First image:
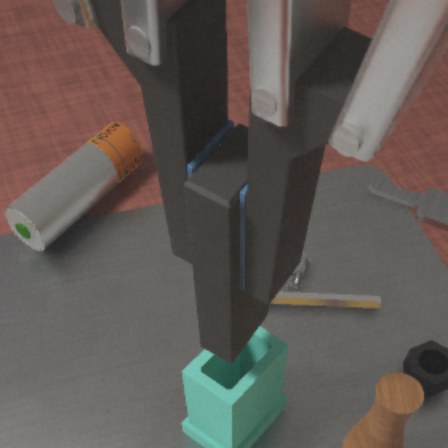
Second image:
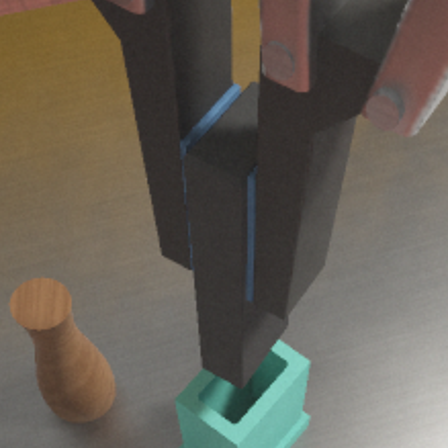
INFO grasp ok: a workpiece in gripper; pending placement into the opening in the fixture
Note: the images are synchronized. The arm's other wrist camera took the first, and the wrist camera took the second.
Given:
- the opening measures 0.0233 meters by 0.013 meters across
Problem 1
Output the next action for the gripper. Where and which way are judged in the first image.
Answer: Swing the workpiece's top 4 deg away from the viewer, pivoting on its bottom. Roll it 6 deg clockwise, as seen from its top. Shift the workpiece 0.7 mm away from the viewer. Then guide it straight in.
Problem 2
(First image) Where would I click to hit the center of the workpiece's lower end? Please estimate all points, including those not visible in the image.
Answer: (234,331)
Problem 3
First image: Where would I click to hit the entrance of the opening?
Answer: (236,357)
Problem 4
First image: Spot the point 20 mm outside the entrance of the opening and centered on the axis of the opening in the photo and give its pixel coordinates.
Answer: (236,318)
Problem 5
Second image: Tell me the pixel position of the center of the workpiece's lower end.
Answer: (245,348)
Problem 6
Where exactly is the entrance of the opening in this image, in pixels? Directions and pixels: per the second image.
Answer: (243,380)
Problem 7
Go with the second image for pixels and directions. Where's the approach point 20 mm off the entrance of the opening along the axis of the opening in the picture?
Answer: (243,338)
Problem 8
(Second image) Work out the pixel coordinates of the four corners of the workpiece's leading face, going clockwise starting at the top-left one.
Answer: (249,309), (284,328), (240,388), (204,368)
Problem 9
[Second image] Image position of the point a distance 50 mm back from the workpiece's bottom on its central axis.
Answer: (246,182)
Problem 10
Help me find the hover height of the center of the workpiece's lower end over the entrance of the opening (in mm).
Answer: 14.7 mm
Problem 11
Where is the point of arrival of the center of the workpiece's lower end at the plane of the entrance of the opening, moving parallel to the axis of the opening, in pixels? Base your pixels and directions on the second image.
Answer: (245,377)
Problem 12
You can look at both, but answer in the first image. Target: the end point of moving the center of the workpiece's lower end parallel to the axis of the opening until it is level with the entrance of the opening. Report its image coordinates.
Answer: (234,359)
